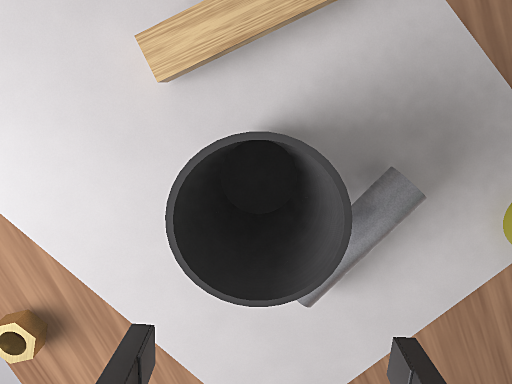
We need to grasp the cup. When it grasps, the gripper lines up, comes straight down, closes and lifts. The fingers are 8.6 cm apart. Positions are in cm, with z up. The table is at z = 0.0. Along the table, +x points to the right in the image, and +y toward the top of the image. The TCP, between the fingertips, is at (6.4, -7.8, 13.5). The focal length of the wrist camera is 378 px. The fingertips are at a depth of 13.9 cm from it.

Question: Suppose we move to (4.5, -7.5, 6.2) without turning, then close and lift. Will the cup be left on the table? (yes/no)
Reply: yes

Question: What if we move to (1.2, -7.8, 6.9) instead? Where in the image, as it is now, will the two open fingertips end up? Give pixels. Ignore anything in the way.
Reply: (92, 261) and (252, 269)

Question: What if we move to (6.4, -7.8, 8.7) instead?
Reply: (181, 279) and (356, 288)

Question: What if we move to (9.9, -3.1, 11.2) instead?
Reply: (252, 201) and (473, 213)

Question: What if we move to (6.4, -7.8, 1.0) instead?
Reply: (203, 223) and (329, 229)
